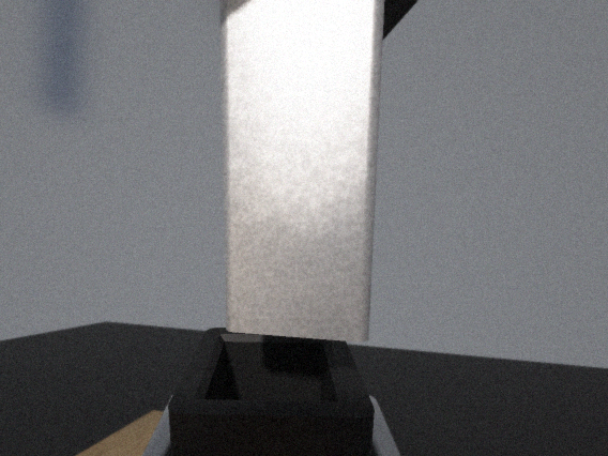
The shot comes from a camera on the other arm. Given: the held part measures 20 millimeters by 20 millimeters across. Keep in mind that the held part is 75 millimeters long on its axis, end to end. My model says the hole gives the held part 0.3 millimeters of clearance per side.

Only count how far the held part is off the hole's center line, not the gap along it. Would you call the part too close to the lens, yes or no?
Yes
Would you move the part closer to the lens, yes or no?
No
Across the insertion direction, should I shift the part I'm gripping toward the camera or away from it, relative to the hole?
I should shift it away from the camera.
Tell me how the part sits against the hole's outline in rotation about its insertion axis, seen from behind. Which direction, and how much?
Clockwise, 10 degrees
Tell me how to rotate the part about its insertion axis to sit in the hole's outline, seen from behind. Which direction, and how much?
Counterclockwise, 10 degrees
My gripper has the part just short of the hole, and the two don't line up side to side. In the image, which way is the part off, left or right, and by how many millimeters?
Right, 4.9 mm
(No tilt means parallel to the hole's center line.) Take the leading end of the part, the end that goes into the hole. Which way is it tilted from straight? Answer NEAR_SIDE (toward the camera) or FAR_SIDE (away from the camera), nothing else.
NEAR_SIDE
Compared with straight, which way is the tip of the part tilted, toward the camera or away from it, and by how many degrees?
Toward the camera, 3°
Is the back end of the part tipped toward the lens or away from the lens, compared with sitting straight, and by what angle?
Away from the lens, 3°
